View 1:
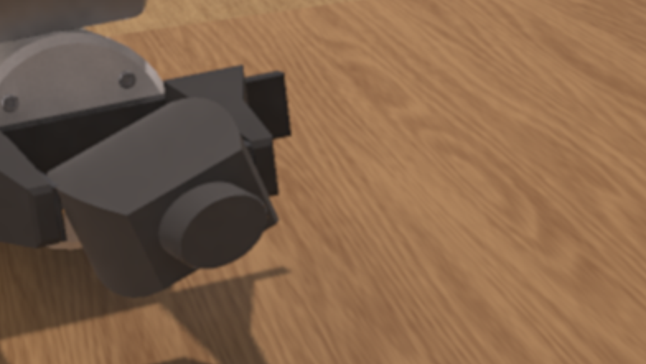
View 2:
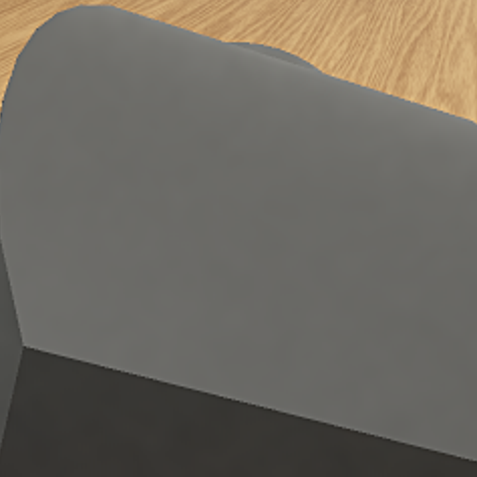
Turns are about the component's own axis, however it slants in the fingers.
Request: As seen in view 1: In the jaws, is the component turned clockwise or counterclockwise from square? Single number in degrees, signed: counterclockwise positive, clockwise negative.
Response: 18
